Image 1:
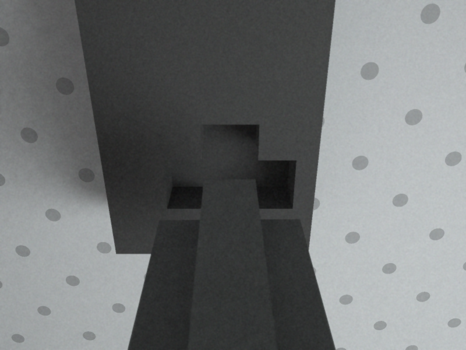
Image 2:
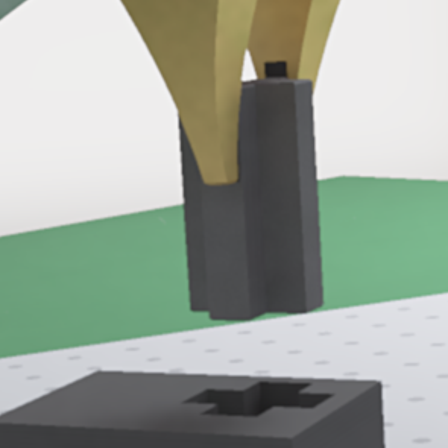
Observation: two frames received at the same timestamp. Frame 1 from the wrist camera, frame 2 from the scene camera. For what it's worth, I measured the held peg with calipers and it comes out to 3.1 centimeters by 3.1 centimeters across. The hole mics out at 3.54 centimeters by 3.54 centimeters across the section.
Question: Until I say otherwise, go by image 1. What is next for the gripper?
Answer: It's lined up and straight, so slide it straight in.

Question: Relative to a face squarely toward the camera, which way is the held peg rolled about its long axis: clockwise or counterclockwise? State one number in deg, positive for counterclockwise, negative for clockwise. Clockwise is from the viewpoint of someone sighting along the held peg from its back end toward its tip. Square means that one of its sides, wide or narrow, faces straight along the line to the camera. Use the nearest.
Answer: 0
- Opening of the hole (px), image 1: (229, 185)
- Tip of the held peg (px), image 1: (229, 237)
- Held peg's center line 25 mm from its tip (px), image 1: (231, 324)
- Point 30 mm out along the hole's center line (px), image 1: (229, 255)
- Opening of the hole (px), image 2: (258, 398)
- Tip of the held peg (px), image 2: (256, 309)
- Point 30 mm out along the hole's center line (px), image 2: (250, 278)
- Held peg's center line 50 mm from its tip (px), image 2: (244, 103)
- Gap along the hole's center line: 22.3 mm
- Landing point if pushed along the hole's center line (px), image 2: (262, 398)
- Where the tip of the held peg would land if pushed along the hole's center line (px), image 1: (230, 188)
